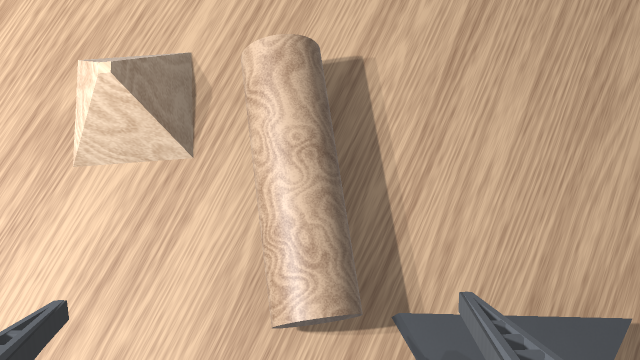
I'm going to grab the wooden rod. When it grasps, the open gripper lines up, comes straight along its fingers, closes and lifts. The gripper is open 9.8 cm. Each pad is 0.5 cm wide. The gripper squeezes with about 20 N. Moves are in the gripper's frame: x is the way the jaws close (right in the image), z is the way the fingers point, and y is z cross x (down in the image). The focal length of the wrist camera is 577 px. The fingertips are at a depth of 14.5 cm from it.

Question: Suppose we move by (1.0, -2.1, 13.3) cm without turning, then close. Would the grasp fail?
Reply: No.

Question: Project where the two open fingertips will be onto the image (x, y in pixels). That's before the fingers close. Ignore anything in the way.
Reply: (200, 142) and (409, 138)

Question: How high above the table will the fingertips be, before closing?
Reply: 2.2 cm
